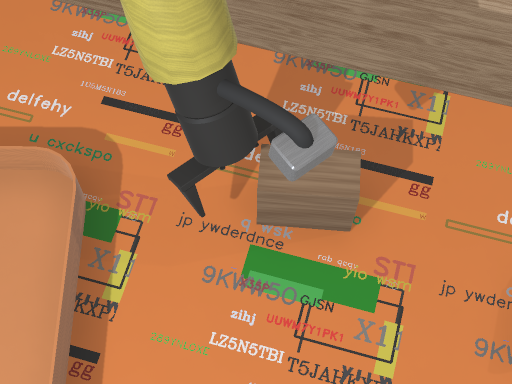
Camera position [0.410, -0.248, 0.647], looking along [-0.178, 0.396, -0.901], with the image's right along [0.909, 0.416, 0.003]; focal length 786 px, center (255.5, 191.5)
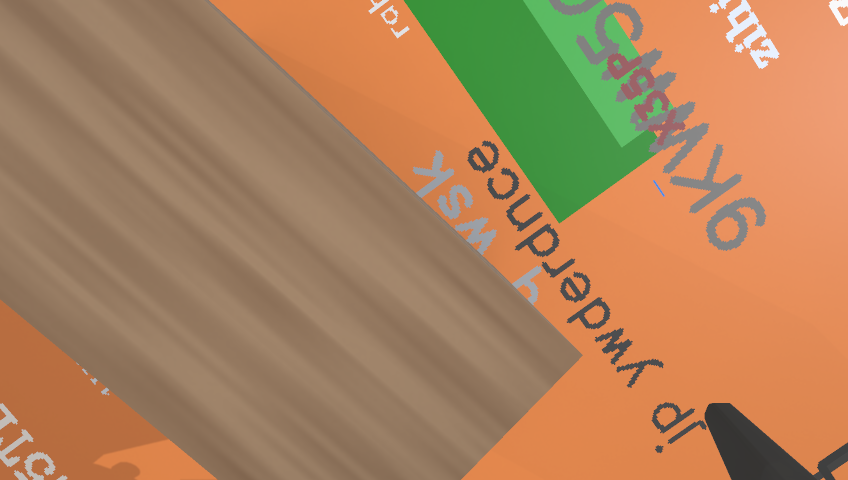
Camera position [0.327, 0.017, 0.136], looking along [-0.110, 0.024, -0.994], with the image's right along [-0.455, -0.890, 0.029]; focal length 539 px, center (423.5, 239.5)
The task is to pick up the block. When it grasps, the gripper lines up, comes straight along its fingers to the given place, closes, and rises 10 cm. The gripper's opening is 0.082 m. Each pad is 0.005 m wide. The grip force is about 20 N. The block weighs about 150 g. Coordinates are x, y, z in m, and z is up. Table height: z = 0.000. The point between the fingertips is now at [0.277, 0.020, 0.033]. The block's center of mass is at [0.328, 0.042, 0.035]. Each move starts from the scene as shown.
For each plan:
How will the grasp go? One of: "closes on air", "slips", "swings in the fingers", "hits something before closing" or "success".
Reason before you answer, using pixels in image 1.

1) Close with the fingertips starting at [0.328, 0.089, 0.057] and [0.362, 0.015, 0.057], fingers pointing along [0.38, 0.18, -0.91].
Open fingertips: [329, 132] and [333, 219]
Their height above the table: 0.057 m
Way in: clear.
The fingers overlap it by 0.015 m from their tips.
Width at the pads: 0.044 m
Once gripped, the pads press on it head-on.
Weight: about 150 g
Center of mass: [307, 189]
The pads can hold that.
Answer: success

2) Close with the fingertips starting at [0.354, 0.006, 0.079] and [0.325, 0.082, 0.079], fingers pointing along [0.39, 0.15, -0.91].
Open fingertips: [322, 213] and [325, 124]
Their height above the table: 0.079 m
Way in: clear.
Between the pads: nothing. They close 0.009 m short of it.
Answer: closes on air

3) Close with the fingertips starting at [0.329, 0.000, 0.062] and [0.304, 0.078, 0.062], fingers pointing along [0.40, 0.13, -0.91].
Open fingertips: [290, 215] and [299, 129]
Their height above the table: 0.062 m
Way in: clear.
The fingers overlap it by 0.009 m from their tips.
Width at the pads: 0.043 m
Once gripped, the pads press on it head-on.
Weight: about 150 g
Center of mass: [307, 189]
The pads can hold that.
Answer: success
